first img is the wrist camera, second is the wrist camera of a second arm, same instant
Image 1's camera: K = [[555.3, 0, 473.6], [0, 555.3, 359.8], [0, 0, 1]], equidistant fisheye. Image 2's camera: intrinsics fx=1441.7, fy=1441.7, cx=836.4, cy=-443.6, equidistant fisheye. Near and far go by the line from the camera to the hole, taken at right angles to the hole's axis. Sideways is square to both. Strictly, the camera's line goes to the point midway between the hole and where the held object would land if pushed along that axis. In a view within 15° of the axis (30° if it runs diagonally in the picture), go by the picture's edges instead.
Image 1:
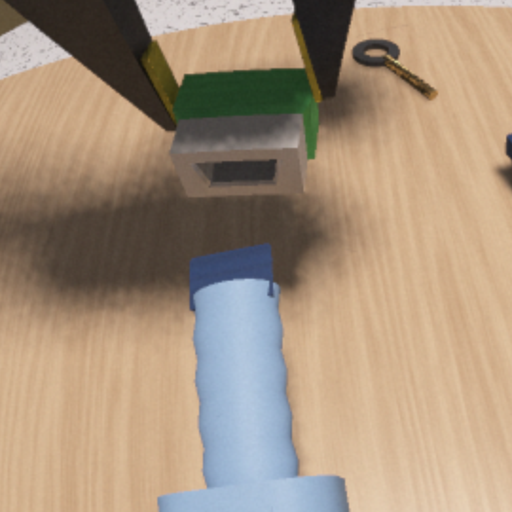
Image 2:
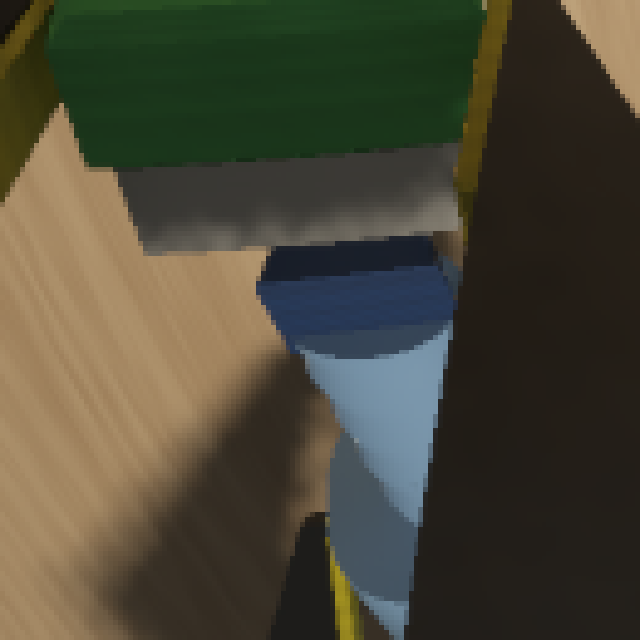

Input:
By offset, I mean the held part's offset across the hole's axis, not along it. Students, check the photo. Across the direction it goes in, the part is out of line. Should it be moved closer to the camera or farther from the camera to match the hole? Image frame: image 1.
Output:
Closer

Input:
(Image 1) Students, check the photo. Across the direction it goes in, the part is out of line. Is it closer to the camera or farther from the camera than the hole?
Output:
Farther

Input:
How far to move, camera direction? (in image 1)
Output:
6.2 mm toward the camera.

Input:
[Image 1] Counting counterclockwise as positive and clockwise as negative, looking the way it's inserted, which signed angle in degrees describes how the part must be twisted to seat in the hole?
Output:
-5°

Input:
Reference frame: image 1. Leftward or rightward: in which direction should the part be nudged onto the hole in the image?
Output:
Leftward

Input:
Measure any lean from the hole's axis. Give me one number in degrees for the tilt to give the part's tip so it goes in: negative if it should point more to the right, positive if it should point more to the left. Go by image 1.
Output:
-8°

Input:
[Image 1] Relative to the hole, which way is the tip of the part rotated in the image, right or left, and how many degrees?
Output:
Left, 8 degrees
